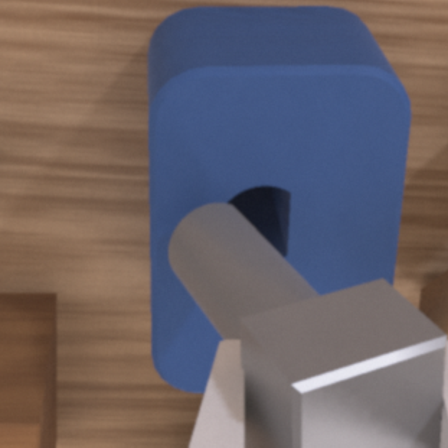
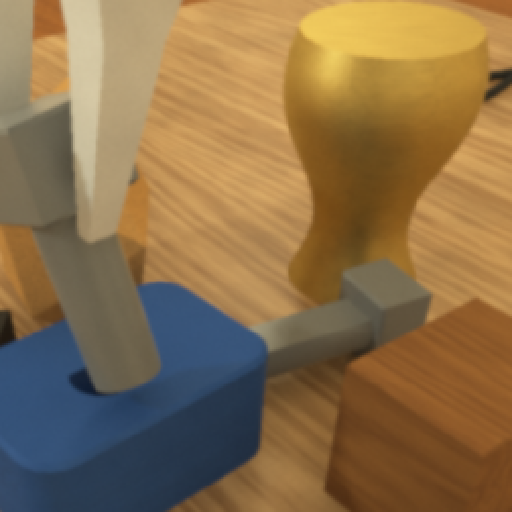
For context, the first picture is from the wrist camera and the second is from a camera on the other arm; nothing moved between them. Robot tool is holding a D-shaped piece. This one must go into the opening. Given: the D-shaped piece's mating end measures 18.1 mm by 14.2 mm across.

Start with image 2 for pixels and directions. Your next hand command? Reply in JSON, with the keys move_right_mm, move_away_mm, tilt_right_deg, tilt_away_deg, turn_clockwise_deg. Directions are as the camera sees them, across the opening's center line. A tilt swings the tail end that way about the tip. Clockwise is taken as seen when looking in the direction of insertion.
{"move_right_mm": -6.1, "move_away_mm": 9.5, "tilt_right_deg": 14, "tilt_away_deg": -13, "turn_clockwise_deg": 2}

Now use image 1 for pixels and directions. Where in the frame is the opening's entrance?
(262, 225)

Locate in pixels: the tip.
(210, 244)

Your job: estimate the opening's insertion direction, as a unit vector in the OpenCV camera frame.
[-0.10, -0.39, 0.91]

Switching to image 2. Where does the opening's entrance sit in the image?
(103, 373)

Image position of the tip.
(127, 374)

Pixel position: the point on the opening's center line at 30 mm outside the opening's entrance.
(92, 272)

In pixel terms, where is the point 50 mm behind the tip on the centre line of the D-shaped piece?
(52, 171)

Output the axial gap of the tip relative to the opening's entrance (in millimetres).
6.4 mm

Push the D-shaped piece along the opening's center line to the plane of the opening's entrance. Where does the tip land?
(129, 393)

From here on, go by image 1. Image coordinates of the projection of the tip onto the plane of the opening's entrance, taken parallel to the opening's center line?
(208, 227)

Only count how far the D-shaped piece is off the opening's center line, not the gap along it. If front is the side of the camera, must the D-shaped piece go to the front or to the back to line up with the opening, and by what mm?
To the back, 1.8 mm.

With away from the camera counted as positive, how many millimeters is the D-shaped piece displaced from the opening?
-1.8 mm

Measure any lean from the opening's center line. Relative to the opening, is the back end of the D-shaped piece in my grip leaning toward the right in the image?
Yes

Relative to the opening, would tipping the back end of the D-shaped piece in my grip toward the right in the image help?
No
